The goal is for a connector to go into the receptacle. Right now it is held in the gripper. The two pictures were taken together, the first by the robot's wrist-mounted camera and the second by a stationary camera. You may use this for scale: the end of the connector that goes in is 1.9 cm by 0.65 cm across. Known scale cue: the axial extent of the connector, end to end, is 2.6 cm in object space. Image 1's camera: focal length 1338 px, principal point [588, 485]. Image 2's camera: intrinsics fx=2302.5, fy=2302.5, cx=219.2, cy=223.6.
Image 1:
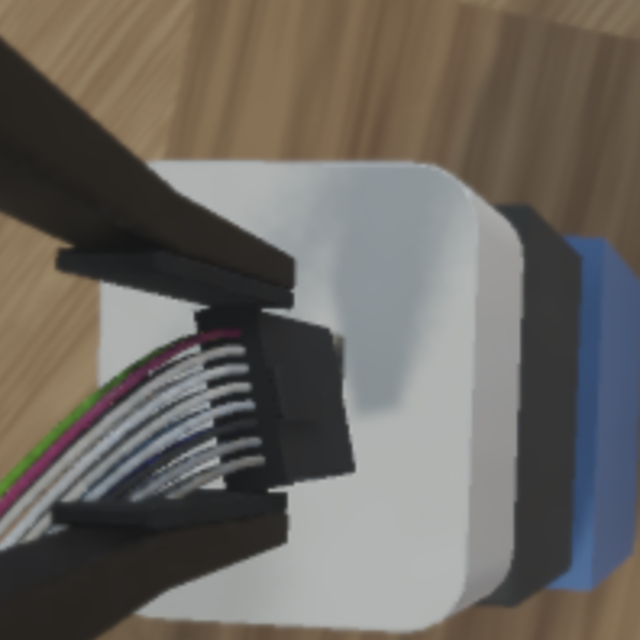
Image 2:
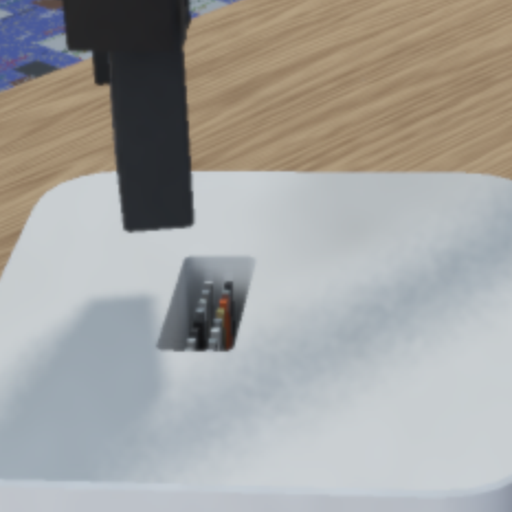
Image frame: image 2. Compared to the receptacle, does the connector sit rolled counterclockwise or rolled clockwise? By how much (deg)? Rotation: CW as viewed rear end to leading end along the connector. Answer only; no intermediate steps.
counterclockwise, 12°
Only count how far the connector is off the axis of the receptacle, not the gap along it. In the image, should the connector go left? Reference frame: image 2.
No
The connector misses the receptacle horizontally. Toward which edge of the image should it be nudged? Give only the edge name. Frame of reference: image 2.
right
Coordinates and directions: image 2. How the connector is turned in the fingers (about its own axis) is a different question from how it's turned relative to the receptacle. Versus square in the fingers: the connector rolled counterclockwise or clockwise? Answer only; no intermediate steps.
counterclockwise
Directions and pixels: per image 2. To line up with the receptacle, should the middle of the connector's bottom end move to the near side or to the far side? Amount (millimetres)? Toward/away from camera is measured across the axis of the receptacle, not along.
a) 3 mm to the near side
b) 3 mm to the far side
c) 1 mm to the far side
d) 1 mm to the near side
d
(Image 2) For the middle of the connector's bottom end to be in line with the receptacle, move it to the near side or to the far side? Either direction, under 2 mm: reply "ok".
ok
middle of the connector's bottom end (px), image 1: [320, 404]
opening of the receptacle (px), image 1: [316, 404]
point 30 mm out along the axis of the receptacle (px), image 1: [229, 398]
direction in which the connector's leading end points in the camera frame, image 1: [0.13, -0.04, 0.99]
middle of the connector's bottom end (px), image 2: [153, 188]
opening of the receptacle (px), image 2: [208, 301]
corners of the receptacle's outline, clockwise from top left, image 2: [185, 255], [257, 256], [233, 352], [154, 350]
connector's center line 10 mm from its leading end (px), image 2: [146, 89]
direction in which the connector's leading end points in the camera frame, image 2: [0.05, 0.90, 0.43]
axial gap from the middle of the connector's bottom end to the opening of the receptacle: 12 mm
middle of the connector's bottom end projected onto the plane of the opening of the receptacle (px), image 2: [161, 300]
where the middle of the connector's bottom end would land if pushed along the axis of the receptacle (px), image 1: [349, 406]
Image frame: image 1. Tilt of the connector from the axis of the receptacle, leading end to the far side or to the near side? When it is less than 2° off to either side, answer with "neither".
neither
